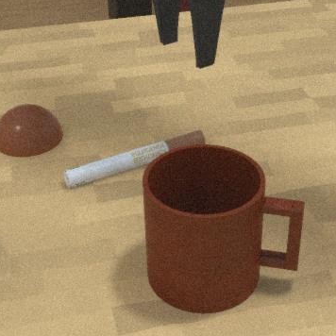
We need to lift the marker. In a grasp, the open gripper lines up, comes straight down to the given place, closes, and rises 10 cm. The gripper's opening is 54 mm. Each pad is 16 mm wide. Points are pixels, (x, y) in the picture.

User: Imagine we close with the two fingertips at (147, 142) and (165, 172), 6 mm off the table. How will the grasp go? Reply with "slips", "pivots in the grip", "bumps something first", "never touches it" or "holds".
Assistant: holds
